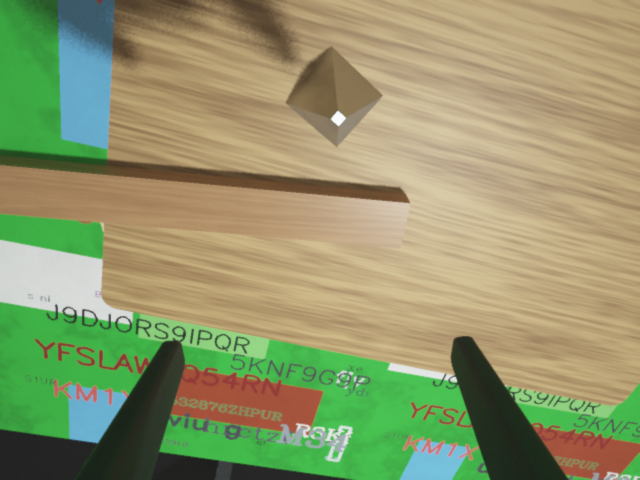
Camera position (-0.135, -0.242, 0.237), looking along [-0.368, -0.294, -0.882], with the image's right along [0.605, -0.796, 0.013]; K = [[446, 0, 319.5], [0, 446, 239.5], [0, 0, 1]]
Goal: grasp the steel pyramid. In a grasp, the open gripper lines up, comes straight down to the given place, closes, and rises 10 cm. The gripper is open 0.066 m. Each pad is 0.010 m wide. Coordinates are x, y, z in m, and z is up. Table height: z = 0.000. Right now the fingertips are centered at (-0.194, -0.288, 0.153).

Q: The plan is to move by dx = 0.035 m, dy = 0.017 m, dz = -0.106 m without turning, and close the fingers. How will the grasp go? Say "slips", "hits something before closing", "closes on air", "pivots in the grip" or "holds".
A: closes on air

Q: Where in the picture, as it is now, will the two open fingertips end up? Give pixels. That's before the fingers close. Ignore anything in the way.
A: (254, 106) and (413, 104)

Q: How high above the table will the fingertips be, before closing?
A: 0.047 m
